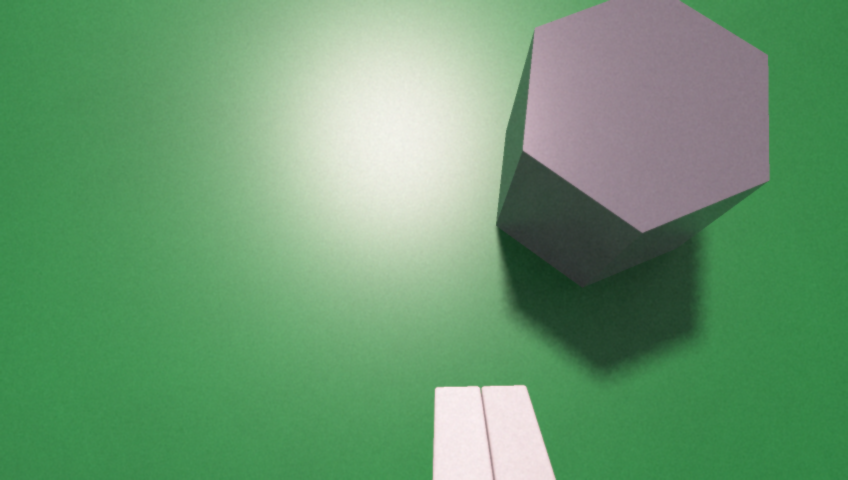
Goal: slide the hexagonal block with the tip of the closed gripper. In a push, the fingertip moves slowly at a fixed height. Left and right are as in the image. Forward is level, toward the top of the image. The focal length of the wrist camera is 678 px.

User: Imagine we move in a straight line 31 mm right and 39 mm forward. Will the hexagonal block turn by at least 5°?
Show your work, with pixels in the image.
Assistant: The push goes from (479, 437) to (638, 218).
In the image, it goes mostly up.
The center of mass is at (614, 151). Projected to the push's height, it's at (630, 127).
The push's line passes right of the center of mass.
Pushing up, right of the center of mass, turns it counterclockwise.
Answer: Yes.

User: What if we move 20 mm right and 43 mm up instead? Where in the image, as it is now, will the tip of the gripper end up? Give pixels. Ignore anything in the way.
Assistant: (696, 439)
